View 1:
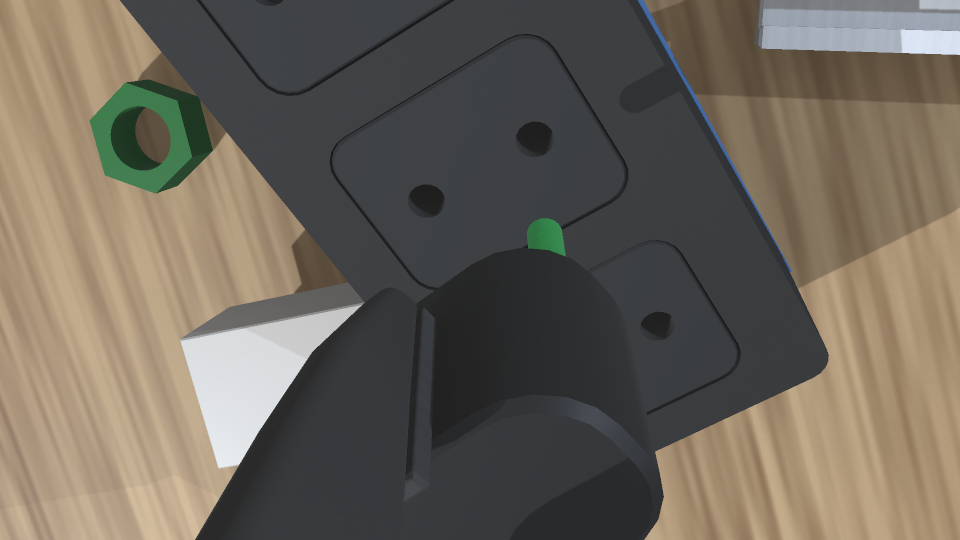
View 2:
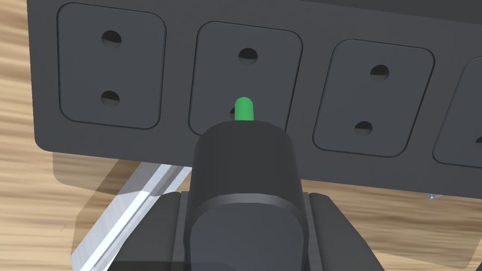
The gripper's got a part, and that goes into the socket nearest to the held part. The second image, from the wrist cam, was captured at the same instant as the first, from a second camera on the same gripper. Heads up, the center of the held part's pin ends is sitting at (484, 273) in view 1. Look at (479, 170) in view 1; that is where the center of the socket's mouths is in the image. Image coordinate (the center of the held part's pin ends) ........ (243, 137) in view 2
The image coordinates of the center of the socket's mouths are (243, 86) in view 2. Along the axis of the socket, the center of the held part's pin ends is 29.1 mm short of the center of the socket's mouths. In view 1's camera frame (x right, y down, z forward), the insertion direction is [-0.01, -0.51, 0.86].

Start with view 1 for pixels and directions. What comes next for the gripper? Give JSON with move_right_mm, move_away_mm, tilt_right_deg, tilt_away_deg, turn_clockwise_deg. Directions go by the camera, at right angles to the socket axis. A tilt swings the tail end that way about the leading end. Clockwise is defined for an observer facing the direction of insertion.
{"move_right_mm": -0.3, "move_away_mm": -0.3, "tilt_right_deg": 0, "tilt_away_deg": 0, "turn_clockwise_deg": 7}
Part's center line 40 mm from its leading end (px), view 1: (489, 490)
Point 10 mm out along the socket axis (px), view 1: (480, 201)
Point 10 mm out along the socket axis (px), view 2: (243, 102)
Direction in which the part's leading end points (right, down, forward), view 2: [-0.01, -0.51, 0.86]
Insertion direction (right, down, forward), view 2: [-0.01, -0.51, 0.86]
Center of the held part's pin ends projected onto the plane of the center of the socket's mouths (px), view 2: (241, 86)
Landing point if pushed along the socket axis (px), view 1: (482, 172)
